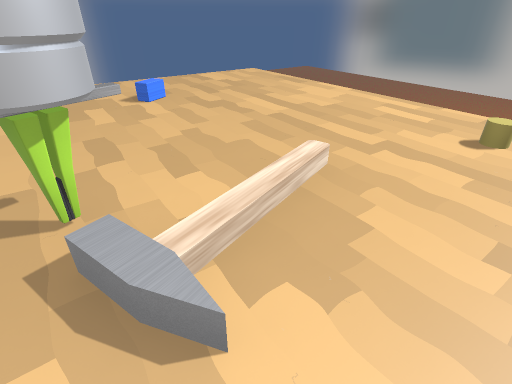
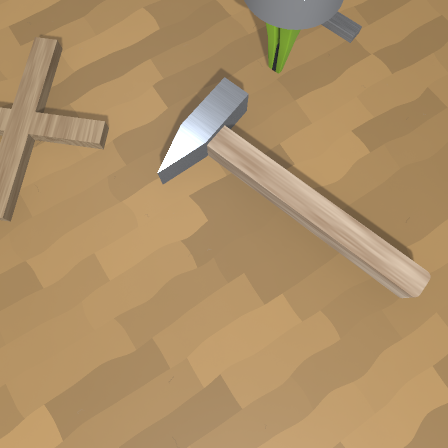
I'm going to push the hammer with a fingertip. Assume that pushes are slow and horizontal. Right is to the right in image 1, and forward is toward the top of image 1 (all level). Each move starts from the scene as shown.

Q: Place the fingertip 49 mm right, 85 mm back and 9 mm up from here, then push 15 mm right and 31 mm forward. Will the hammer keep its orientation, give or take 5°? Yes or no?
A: Yes

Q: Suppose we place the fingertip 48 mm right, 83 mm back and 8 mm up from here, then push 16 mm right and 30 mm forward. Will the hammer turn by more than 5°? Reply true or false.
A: false

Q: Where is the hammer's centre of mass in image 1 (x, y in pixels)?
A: [157, 258]

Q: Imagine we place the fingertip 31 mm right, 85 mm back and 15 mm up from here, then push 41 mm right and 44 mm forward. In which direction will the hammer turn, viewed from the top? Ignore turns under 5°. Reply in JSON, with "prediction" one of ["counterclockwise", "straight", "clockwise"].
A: {"prediction": "straight"}

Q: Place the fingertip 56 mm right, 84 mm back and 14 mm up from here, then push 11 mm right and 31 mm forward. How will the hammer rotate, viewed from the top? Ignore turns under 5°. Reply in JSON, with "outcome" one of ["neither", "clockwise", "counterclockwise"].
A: {"outcome": "neither"}

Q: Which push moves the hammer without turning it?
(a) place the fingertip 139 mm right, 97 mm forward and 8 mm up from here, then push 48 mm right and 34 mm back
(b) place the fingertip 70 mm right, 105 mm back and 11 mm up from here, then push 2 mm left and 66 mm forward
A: (b)

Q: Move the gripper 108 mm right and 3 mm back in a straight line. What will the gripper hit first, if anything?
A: The hammer

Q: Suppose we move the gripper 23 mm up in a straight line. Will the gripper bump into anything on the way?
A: No.

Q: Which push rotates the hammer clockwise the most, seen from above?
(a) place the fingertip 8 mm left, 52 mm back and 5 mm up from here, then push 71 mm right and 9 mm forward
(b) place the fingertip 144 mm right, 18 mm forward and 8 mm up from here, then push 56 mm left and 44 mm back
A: (a)

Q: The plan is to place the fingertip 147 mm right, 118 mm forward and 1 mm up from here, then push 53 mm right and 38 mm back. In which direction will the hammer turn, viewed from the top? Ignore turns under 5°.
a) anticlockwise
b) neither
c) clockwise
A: c

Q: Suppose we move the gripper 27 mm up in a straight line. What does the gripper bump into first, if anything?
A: Nothing

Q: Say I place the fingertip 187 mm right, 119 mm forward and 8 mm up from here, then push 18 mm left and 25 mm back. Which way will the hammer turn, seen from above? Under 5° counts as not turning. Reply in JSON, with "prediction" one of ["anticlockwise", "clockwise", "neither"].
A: {"prediction": "neither"}

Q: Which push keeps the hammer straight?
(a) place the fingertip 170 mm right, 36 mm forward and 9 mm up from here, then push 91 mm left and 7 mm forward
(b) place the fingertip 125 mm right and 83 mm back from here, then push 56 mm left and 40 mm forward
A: (b)
